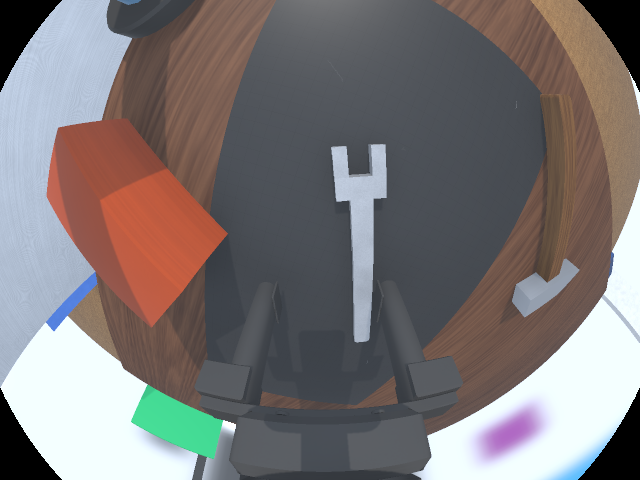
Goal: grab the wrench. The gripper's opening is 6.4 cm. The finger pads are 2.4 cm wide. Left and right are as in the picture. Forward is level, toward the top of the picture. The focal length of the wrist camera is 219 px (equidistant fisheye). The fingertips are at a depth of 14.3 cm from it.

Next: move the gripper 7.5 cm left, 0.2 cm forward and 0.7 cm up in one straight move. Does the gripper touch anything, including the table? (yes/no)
yes

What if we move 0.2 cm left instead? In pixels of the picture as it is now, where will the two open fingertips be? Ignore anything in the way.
(276, 294) and (371, 293)

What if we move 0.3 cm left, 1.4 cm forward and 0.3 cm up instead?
(272, 281) and (374, 280)

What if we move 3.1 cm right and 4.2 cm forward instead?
(326, 239) and (430, 238)

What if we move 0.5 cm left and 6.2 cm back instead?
(282, 347) and (357, 346)
